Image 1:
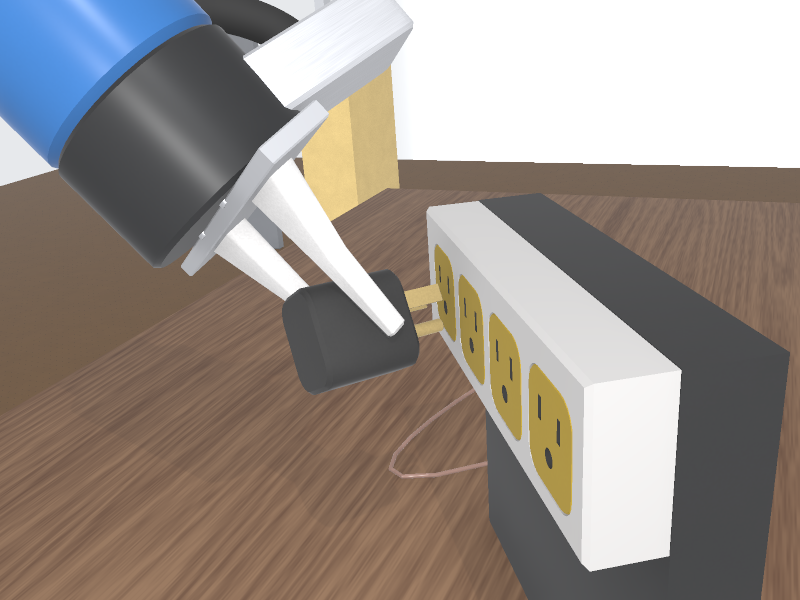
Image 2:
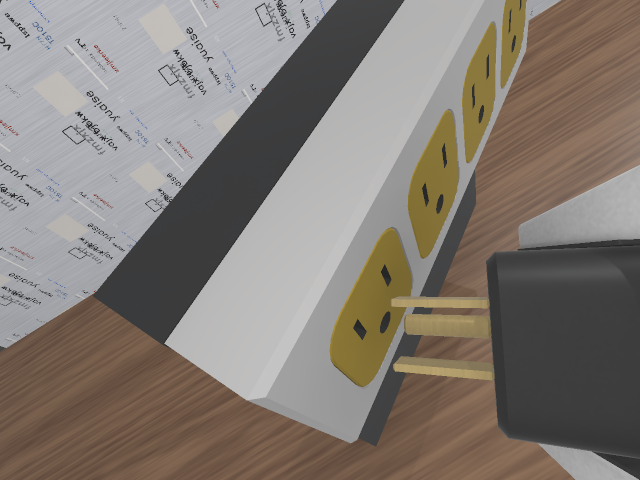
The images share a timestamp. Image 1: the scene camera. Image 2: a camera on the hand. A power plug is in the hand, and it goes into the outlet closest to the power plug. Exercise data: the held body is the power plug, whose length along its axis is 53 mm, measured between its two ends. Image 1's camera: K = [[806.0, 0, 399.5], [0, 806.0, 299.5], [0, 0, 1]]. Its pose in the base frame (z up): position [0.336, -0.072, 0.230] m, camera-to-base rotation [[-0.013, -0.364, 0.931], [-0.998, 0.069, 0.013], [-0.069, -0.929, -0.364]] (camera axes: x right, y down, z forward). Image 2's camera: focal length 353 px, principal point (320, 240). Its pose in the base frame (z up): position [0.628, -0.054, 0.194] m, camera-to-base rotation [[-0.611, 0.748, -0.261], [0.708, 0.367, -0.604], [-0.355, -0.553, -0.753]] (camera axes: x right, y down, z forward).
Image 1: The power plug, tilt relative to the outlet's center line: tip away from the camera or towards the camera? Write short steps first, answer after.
If it were straight, the power plug would be seen about 79° from end-on
It's seen about 61° from end-on
Its rear end leans 79 - 61 = 18° towards the camera, so its tip points away from the camera
Final answer: Away
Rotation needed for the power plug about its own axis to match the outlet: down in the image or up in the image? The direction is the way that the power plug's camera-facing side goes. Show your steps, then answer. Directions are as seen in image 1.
Across its tip, its midline runs from (429, 288) to (442, 330)
Matched to the outlet, that would run from (435, 288) to (436, 329)
So it's rolled about 30° up in the image
Final answer: Down
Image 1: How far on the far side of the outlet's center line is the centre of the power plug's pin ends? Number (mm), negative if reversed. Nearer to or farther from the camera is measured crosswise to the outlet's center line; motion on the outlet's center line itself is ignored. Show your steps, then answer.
Image 1: tip at (436, 309), outlet at (444, 292)
Image 2: tip at (400, 328), outlet at (379, 312)
Let g be the gap along the axis, d the offset away from image 1's camera, and s the offset downward in image 1
s ≈ 5.6 mm
In image 1 it looks 3.9 mm out along the axis: 0.98 g + 0.21 d = 3.9
In image 2 it looks 1.7 mm across the axis (down is positive): 1.0 d - 0.09 s = 1.7
Solving: g = 3.5 mm, d = 2.2 mm
Final answer: 2.2
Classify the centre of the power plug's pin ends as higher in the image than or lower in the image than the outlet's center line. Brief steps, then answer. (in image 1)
Tip at (436, 309), outlet at (444, 292)
Gap along the axis ≈ 3.5 mm
Pushed straight in, it lands at (445, 307)
Its miss has a component of 15.4 px down in the image
Scale that way ≈ 2.72 px/mm
Offset = 15.4 / 2.72 = 5.7 mm
Final answer: Lower
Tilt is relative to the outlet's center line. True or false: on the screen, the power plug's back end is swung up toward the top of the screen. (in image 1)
False
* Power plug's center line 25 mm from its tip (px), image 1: (376, 324)
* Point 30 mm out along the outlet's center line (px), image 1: (364, 303)
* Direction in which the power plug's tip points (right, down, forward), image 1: [0.86, -0.21, 0.46]
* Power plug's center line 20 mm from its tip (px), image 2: (501, 332)
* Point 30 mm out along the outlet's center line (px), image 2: (539, 372)
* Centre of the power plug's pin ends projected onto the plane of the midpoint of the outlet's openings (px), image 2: (385, 322)
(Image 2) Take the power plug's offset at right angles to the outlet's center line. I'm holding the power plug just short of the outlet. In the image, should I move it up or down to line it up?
up
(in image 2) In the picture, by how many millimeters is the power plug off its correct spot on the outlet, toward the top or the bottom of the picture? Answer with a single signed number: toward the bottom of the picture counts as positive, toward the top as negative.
+1.6 mm
